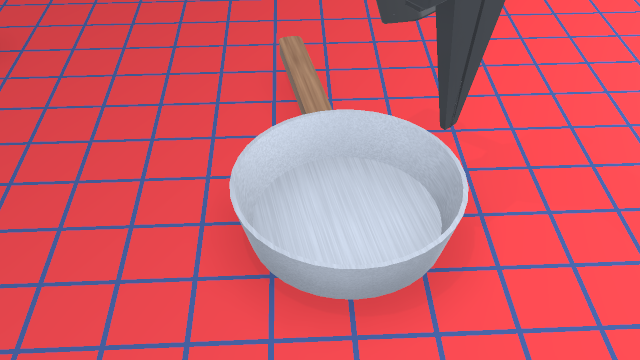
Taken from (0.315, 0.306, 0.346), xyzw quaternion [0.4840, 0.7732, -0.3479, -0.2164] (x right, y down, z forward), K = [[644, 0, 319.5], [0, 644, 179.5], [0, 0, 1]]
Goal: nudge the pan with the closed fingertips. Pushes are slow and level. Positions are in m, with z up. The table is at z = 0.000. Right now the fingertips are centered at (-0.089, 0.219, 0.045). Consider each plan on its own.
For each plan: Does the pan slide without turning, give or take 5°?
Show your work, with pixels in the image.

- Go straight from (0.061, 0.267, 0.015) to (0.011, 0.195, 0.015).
Center of mass: (344, 199)
Path: (443, 314) to (367, 226)
Looking along the push, its line passes 0.001 m left of the center of mass.
That leaves almost no lever to turn it.
Answer: Yes.

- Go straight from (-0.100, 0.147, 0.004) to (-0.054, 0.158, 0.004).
Center of mass: (344, 199)
Path: (366, 134) to (355, 170)
Looking along the push, its line passes 0.001 m left of the center of mass.
That leaves almost no lever to turn it.
Answer: Yes.

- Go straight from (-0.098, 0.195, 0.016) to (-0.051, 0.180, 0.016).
Center of mass: (344, 199)
Path: (418, 140) to (380, 169)
The line of the push goes through the center of mass.
That leaves almost no lever to turn it.
Answer: Yes.
